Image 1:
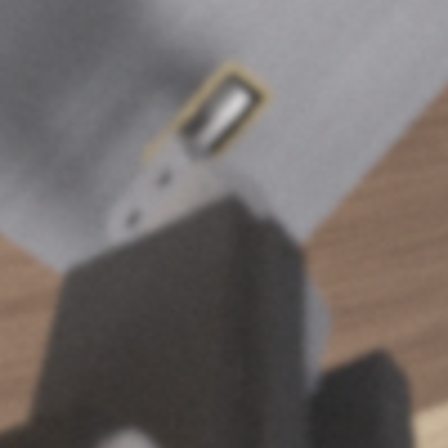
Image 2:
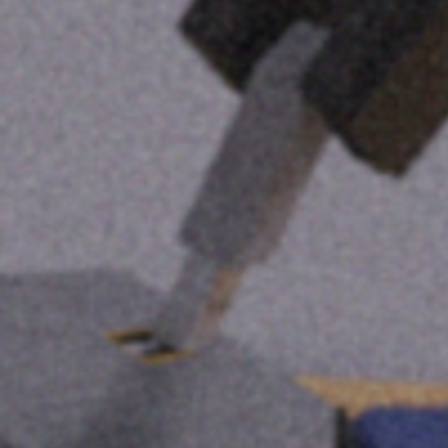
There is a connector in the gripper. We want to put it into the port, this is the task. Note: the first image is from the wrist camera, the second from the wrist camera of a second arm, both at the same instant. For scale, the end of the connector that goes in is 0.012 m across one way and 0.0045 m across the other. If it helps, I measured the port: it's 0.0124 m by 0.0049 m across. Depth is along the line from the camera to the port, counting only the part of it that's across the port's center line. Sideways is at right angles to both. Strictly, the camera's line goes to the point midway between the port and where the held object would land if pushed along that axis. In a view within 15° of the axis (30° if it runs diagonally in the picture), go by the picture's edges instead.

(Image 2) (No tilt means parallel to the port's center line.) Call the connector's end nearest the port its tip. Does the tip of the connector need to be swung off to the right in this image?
No.
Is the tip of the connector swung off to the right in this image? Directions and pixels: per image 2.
Yes.
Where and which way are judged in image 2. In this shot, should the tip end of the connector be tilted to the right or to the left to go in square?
It should be tilted to the left.
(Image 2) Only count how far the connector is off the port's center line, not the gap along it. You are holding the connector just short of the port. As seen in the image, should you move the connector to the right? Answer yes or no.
No
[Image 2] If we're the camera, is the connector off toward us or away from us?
away from us
